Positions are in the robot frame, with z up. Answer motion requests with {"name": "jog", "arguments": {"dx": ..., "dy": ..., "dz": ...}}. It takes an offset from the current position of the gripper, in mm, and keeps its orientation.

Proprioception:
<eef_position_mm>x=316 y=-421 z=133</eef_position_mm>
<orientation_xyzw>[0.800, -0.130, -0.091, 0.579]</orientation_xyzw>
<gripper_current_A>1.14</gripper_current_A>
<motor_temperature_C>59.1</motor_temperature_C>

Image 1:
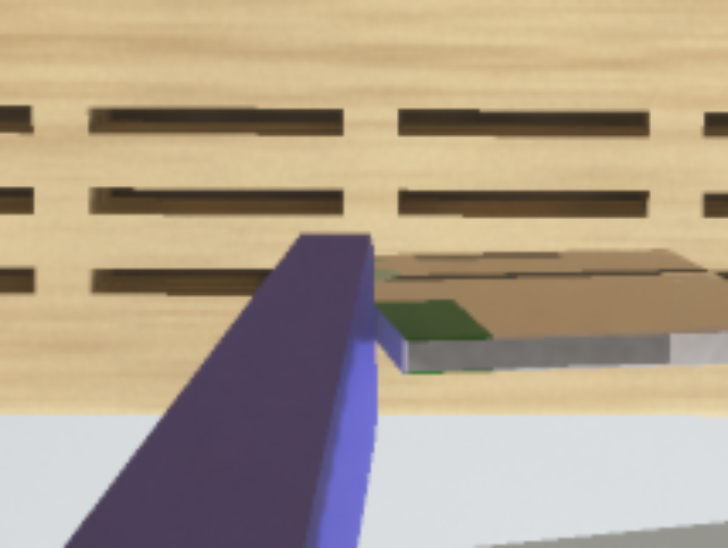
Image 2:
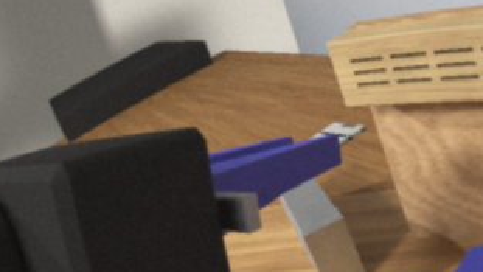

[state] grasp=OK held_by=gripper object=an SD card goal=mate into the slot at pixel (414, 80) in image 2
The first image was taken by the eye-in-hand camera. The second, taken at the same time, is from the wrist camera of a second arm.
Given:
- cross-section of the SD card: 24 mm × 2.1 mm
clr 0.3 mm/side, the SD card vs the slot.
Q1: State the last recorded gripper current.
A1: 1.14 A
